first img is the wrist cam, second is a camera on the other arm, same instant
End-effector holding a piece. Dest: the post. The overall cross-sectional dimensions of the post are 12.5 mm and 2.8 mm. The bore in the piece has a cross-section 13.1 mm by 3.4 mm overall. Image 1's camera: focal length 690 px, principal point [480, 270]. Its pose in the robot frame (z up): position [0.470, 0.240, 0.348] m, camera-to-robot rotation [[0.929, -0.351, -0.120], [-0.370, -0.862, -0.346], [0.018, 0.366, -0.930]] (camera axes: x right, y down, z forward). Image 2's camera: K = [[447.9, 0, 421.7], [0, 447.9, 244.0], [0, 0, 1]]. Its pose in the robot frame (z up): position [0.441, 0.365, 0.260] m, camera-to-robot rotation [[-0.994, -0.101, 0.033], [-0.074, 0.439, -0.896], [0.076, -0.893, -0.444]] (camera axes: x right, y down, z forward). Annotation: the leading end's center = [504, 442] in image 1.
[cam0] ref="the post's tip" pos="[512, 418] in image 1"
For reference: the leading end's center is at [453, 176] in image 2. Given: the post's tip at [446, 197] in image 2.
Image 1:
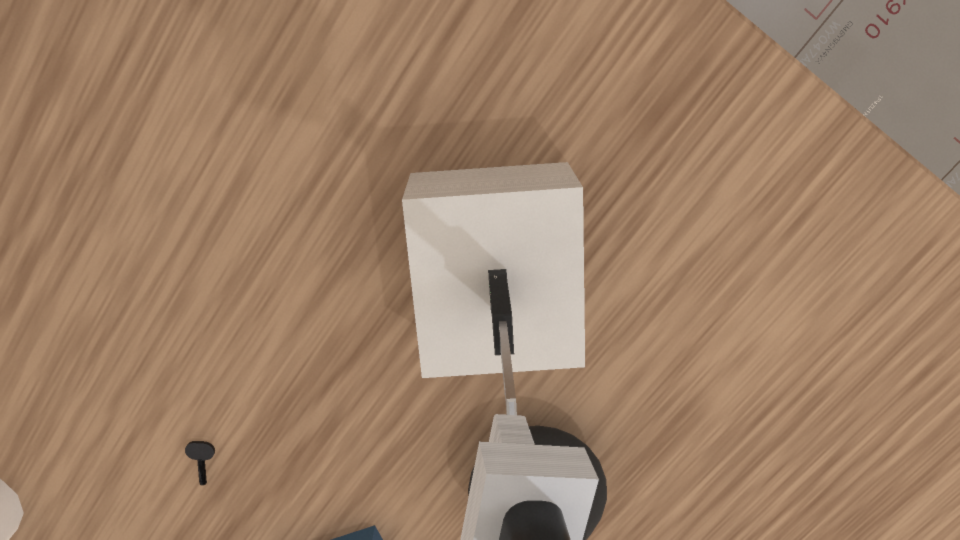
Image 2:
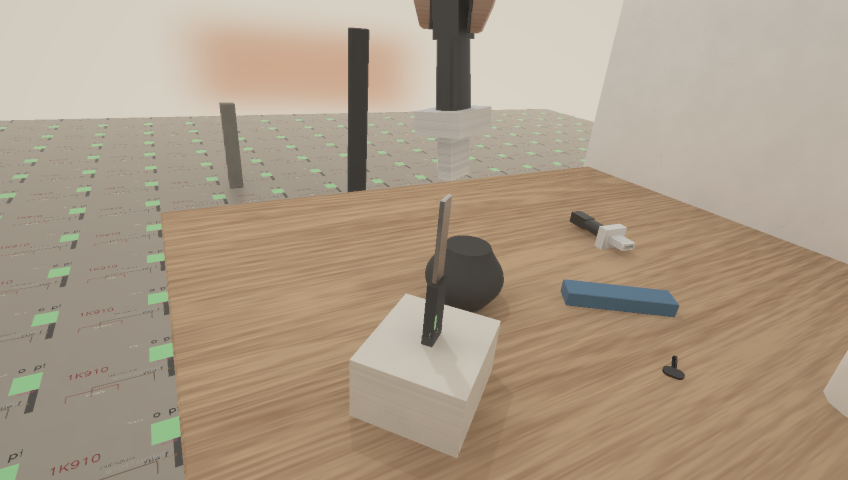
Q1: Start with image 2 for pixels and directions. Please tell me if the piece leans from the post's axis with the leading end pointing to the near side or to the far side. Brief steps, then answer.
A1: If it were straight, the piece would be seen about 73° from end-on
It's seen about 75° from end-on
Its rear end leans 75 - 73 = 2° to the far side, so its leading end points to the near side
Answer: Near side

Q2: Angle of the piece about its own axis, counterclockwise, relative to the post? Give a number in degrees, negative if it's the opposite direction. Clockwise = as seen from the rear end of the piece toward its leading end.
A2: -13

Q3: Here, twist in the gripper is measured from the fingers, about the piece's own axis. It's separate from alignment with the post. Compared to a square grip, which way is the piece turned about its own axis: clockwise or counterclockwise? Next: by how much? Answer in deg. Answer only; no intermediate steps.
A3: 13 degrees clockwise

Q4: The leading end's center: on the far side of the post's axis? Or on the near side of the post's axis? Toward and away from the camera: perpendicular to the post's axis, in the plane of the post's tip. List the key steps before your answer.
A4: Image 2: leading end at [453, 176], post at [446, 197]
Image 1: leading end at [504, 442], post at [512, 418]
Let g be the gap along the axis, d the offset away from image 2's camera, and s the offset to the right in image 2
s ≈ 2.8 mm
In image 2 it looks 11.3 mm out along the axis: 0.94 g + 0.34 d = 11.3
In image 1 it looks 6.4 mm out along the axis: 0.56 g + 0.8 d + 0.21 s = 6.4
Solving: g = 12.6 mm, d = -1.5 mm
Answer: Near side
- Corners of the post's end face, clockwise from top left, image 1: [509, 402], [513, 401], [515, 433], [510, 433]
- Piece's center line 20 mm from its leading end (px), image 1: [517, 490]
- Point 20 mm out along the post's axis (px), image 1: [516, 460]
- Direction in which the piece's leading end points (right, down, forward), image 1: [-0.14, -0.37, 0.92]
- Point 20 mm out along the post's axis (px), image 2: [450, 162]
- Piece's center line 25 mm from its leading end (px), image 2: [453, 129]
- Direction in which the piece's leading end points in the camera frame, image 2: [0.03, 0.92, 0.39]
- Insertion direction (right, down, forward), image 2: [-0.08, 0.89, 0.44]
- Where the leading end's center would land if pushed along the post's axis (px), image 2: [451, 198]
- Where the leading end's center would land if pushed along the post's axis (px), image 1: [501, 417]

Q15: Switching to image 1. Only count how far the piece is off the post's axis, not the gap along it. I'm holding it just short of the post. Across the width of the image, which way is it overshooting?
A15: To the left.

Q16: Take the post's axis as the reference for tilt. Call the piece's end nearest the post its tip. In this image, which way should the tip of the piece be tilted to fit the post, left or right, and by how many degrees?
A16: Right, 7 degrees

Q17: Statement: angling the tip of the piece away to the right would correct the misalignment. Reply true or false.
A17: true
